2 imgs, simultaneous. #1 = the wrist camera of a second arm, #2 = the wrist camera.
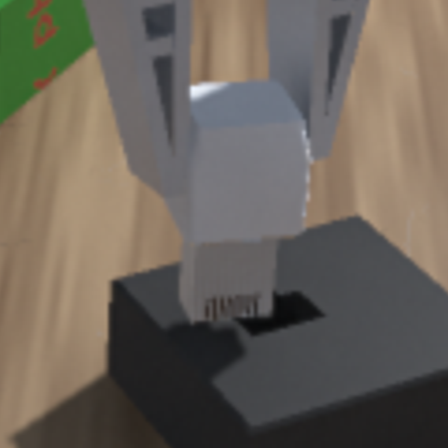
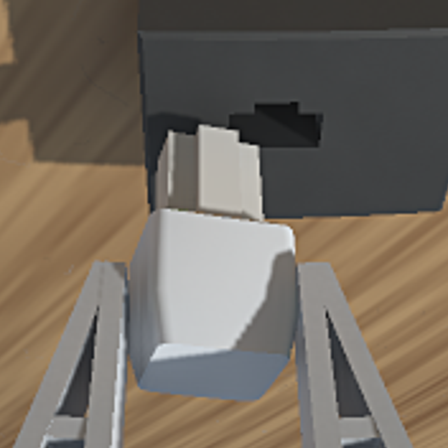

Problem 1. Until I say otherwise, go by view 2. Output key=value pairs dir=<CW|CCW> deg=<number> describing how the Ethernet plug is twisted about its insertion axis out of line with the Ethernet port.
dir=CW deg=15
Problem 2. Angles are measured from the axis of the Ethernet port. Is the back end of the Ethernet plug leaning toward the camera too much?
Yes
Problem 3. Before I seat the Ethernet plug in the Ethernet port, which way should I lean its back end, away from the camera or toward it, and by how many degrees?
Away from the camera, by 2 degrees.
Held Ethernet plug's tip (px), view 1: (224, 307)
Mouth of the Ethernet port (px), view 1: (276, 313)
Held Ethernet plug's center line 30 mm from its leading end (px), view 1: (239, 118)
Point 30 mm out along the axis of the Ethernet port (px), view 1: (295, 132)
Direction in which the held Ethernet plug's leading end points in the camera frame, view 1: [0.00, 0.85, 0.53]
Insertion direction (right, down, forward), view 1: [-0.01, 0.83, 0.56]
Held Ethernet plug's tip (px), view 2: (207, 153)
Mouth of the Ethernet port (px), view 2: (275, 131)
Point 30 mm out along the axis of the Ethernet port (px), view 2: (289, 330)
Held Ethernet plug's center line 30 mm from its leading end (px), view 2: (211, 356)
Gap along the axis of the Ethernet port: 3.7 mm
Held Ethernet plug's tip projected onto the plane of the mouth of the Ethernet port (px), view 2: (207, 131)
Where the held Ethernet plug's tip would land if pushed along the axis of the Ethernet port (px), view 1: (222, 328)
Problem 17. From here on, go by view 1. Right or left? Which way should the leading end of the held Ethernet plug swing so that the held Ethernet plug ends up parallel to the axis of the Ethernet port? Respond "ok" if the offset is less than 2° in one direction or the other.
ok
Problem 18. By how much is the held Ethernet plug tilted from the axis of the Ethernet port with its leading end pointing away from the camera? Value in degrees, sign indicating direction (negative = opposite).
-2
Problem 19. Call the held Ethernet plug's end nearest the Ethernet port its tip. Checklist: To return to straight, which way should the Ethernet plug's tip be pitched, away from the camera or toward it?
The tip should be pitched 2° away from the camera.
